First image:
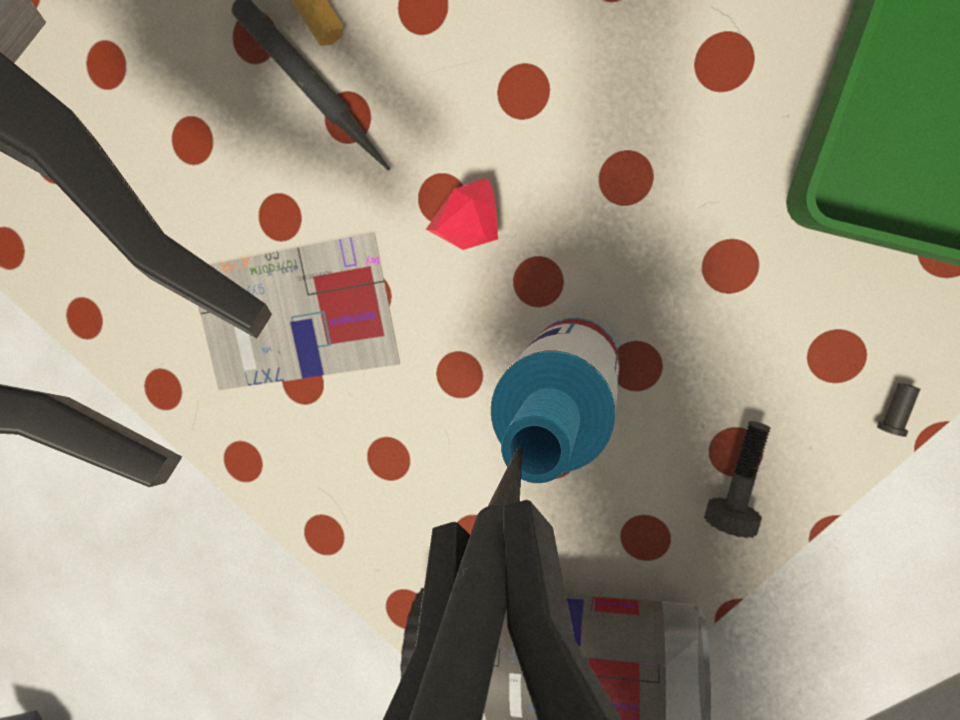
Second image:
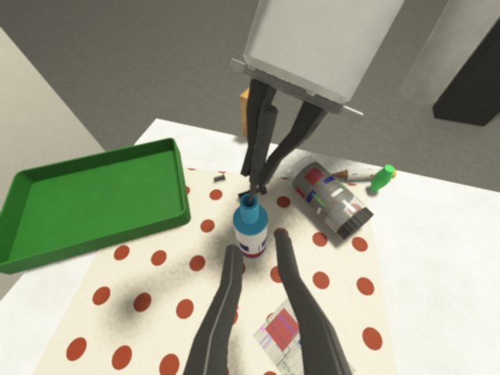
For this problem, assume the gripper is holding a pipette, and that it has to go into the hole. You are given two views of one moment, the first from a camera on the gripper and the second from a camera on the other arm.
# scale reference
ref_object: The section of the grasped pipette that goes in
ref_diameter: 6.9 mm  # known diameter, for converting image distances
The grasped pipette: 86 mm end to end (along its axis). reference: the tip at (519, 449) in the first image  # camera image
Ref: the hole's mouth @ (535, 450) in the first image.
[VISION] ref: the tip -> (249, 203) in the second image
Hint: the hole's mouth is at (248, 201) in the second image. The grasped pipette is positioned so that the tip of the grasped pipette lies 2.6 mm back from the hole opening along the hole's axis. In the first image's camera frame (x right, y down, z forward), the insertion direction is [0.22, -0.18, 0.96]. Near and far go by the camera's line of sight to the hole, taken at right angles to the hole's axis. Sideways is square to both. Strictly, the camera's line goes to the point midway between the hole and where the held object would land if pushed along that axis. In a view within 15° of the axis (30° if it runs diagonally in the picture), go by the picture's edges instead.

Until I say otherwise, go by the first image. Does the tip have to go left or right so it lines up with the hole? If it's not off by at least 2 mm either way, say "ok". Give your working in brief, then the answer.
Tip at (519, 449), hole at (535, 450)
Gap along the axis ≈ 2.6 mm
Pushed straight in, it lands at (521, 445)
Its miss has a component of 14.4 px left
Scale that way ≈ 4.45 px/mm
Offset = 14.4 / 4.45 = 3.2 mm
So: Right
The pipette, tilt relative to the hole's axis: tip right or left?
Left
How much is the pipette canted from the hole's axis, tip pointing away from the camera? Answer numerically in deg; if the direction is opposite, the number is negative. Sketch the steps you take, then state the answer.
Tip at (519, 449)
50 mm back along its center line: (475, 611)
If it were straight, that would be at (467, 552)
The difference has a component of 52.7 px away from the camera
At about 5.82 px/mm, that's 52.7 / 5.82 = 9.1 mm
Its rear end leans asin(9.1 / 50) = 10° that way, so its tip points toward the camera
So: -10
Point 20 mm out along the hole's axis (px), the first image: (521, 482)
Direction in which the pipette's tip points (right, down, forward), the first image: [0.19, -0.38, 0.90]
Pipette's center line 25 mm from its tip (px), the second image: (254, 183)
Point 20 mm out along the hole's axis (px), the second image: (247, 188)
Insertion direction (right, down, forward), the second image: [0.02, 0.56, 0.83]
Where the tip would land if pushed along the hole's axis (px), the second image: (249, 204)
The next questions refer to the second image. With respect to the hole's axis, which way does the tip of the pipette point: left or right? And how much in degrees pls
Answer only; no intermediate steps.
10° left
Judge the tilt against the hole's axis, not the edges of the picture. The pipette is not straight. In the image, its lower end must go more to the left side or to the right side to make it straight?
right
